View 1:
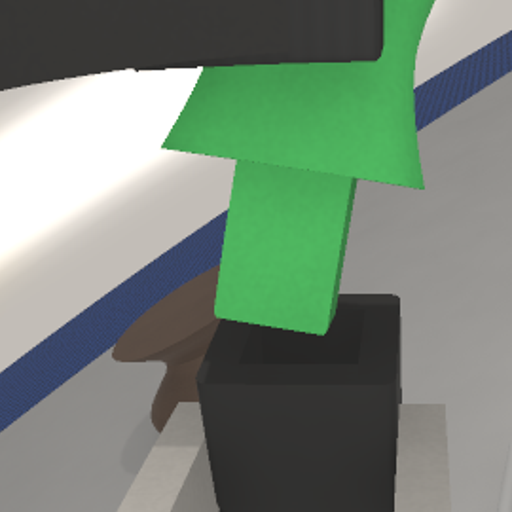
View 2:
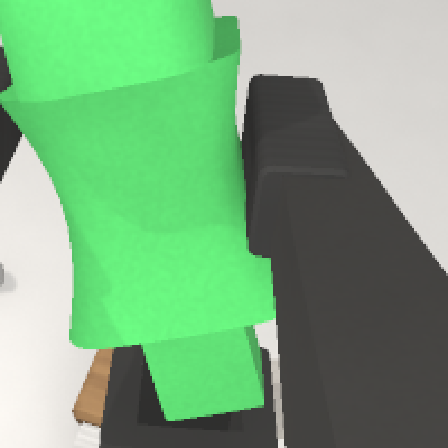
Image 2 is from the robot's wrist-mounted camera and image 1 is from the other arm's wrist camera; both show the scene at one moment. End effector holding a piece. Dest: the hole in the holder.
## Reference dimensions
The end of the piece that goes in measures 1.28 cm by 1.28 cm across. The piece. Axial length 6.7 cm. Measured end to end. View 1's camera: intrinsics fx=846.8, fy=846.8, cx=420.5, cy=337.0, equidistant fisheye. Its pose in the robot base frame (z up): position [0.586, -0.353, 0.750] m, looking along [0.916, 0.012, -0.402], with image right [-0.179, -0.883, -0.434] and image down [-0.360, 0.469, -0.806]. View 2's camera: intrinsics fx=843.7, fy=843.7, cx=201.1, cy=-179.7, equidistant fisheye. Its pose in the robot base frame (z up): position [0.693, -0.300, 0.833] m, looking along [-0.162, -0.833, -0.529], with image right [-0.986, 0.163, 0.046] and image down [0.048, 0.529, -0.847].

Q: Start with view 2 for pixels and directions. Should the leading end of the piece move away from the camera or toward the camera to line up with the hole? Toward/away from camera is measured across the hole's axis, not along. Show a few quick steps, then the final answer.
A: View 2: tip at (216, 389), hole at (190, 393)
View 1: tip at (277, 317), hole at (304, 335)
Let g be the gap along the axis, d the offset away from view 2's camera, and s the offset to the right in view 2
s ≈ 3.3 mm
In view 2 it looks 1.1 mm out along the axis: 0.71 g + 0.71 d - 0.01 s = 1.1
In view 1 it looks 2.3 mm out along the axis: 0.88 g - 0.11 d - 0.46 s = 2.3
Solving: g = 4.0 mm, d = -2.4 mm
=> Away
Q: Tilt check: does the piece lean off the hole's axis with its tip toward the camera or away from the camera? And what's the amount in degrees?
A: Toward, 9 degrees
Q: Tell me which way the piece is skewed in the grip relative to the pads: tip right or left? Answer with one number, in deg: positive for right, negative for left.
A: 19
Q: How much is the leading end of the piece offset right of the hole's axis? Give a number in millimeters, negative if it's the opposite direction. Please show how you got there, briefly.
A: Tip at (216, 389), hole at (190, 393)
Gap along the axis ≈ 4.0 mm
Pushed straight in, it lands at (213, 408)
Its miss has a component of 24.5 px right
Scale that way ≈ 7.34 px/mm
Offset = 24.5 / 7.34 = 3.3 mm
=> 3.3
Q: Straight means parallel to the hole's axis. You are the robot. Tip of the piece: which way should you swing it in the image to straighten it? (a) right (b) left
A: b
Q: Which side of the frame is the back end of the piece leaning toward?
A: Left
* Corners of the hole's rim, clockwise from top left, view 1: (258, 309), (365, 309), (357, 364), (238, 363)
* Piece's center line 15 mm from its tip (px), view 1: (296, 191)
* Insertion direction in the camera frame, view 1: [0.00, 0.88, 0.48]
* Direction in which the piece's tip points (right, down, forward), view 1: [-0.17, 0.97, 0.17]
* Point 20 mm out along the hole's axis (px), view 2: (205, 287)
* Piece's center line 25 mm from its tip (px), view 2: (172, 232)
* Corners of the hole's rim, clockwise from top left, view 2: (143, 357), (240, 364), (242, 431), (136, 423)
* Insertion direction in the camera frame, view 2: [-0.10, 0.99, 0.11]
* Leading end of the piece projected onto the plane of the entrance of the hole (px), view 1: (279, 347)
